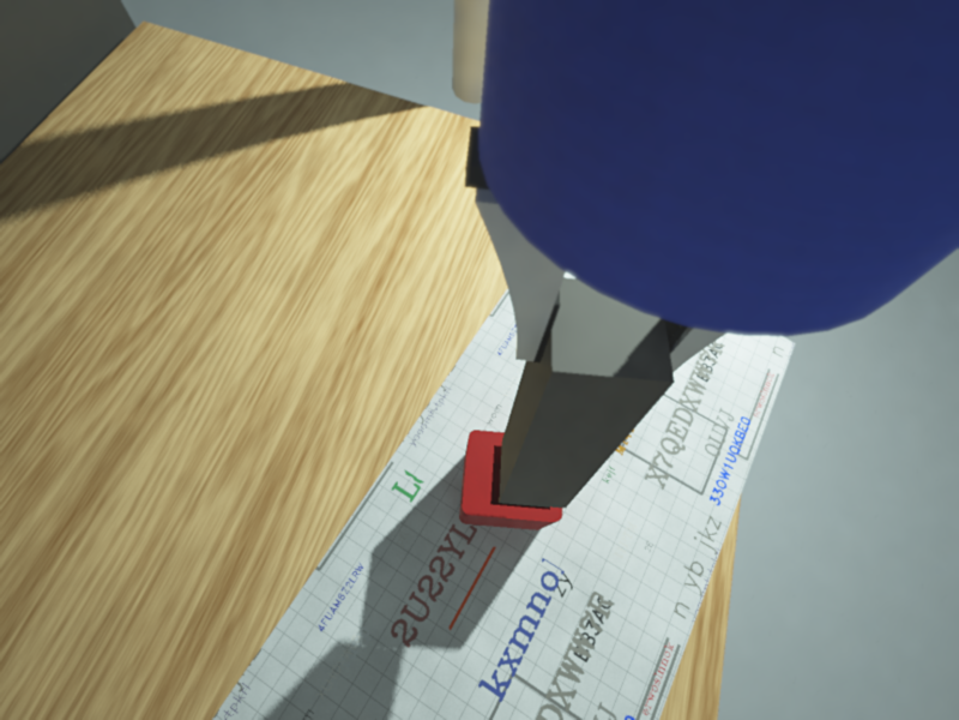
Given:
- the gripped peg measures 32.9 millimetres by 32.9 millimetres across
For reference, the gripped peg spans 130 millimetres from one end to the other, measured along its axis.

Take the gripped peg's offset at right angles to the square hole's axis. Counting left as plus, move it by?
1.3 mm
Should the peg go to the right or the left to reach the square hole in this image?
The left
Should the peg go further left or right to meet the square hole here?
left
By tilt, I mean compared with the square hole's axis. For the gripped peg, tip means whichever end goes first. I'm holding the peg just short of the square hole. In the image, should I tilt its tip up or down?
Up
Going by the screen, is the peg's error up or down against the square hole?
The error is down on the screen.
